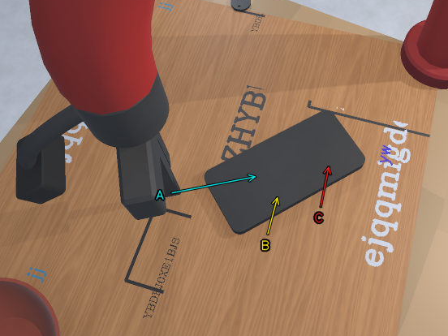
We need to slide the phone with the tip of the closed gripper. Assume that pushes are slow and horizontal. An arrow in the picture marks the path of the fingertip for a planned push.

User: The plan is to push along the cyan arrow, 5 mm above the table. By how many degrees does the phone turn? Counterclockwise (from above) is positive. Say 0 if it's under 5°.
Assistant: 0
